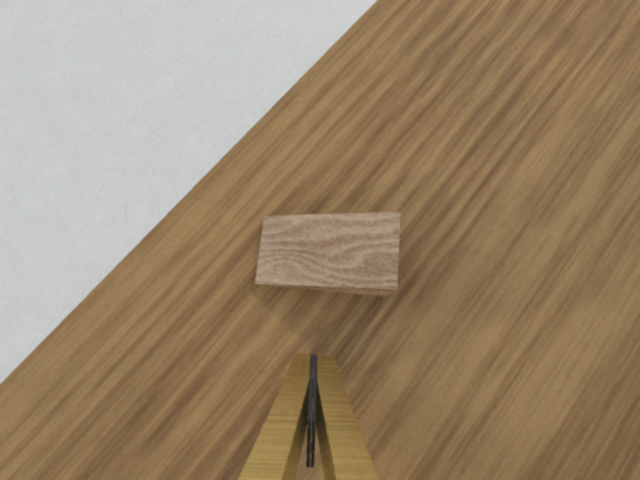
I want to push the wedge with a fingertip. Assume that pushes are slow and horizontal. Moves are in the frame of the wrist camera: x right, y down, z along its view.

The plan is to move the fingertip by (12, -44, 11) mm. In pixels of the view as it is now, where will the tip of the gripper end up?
(341, 261)

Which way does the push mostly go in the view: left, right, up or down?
up

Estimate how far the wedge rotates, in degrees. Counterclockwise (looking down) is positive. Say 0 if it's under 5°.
0

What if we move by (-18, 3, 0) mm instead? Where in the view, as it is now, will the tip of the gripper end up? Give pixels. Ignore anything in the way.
(266, 380)
